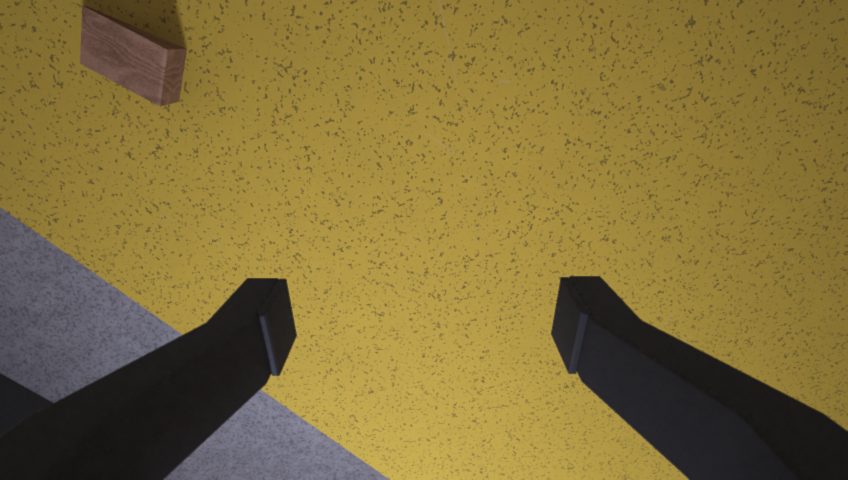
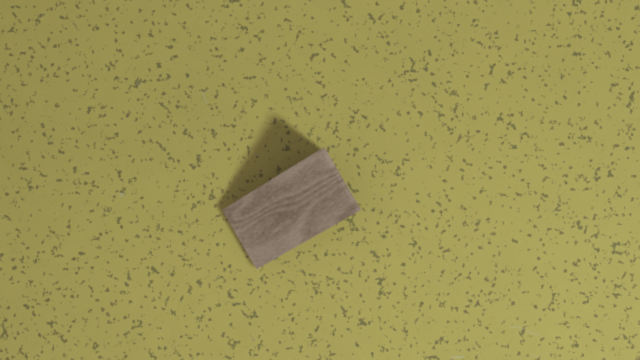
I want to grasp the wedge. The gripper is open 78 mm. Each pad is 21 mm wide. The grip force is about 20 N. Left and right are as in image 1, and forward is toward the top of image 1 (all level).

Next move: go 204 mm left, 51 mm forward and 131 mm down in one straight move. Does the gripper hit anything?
No
